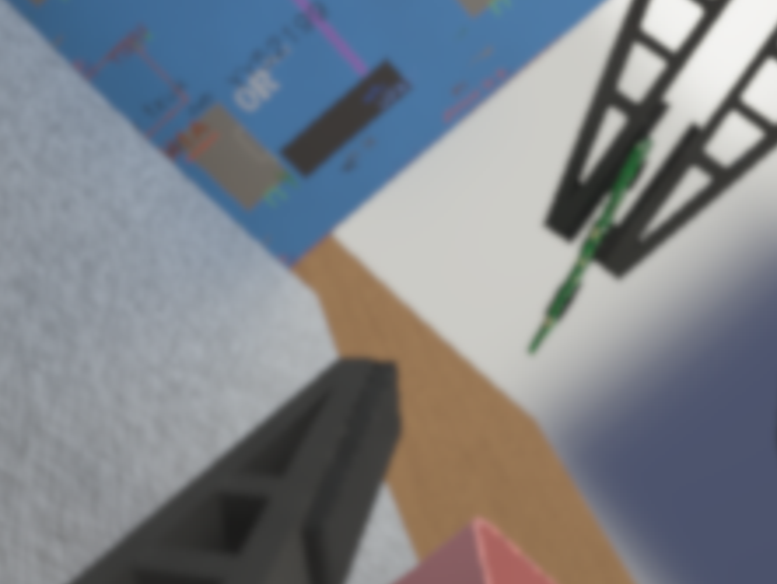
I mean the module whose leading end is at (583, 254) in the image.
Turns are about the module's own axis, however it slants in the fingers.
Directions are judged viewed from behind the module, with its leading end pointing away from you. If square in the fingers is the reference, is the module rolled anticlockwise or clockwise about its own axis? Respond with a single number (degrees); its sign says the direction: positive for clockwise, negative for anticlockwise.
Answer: 7
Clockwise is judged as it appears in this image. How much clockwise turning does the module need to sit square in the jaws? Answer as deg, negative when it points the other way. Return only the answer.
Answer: 7
